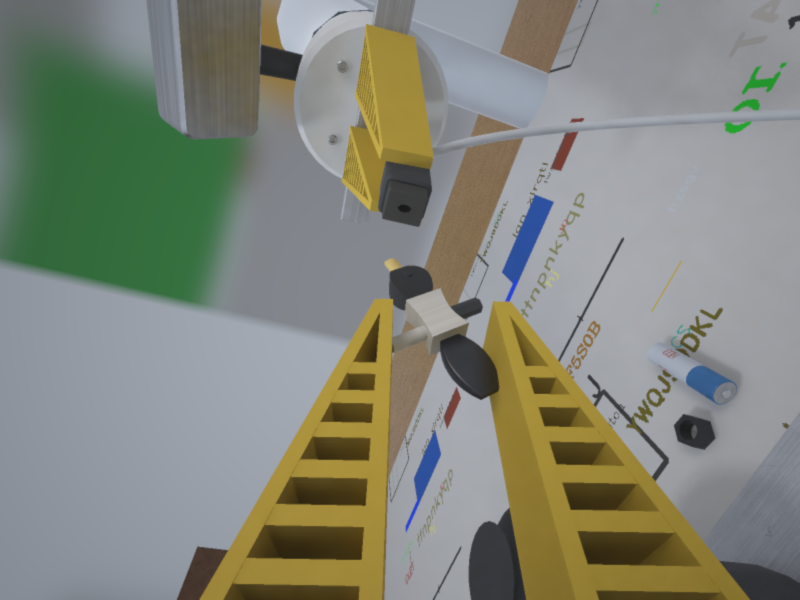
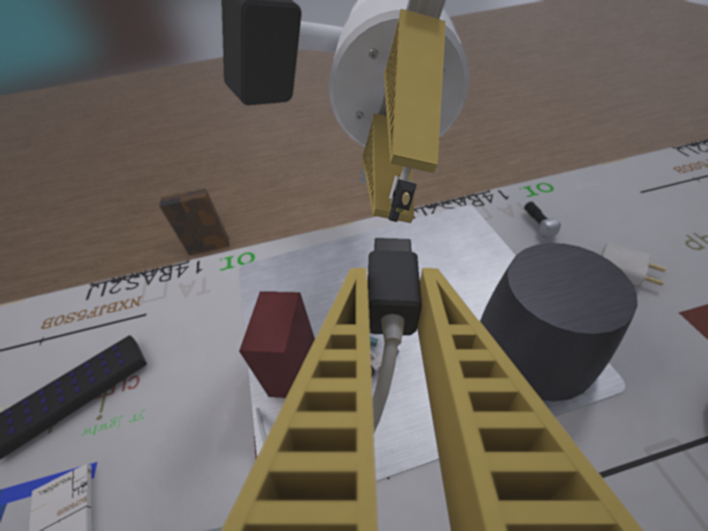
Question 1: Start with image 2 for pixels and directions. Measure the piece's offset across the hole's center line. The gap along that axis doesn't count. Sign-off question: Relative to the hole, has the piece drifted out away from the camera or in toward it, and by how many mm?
In toward the camera, 2.1 mm
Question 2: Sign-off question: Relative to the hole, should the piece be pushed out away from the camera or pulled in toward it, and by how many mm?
Out away from the camera, 2.1 mm
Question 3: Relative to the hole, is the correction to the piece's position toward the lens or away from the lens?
Away from the lens
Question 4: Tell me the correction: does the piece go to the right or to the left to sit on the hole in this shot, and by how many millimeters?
To the left, 5.3 millimeters
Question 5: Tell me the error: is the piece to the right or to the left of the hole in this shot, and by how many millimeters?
To the right, 5.3 millimeters
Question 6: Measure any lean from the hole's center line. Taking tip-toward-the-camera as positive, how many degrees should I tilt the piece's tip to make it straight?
-29 degrees
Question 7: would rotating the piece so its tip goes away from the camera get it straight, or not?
yes
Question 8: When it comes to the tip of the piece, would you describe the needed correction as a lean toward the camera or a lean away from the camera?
Away
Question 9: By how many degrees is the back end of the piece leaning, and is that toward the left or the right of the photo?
3°, toward the left.
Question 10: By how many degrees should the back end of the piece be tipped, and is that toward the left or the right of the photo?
3°, toward the right.
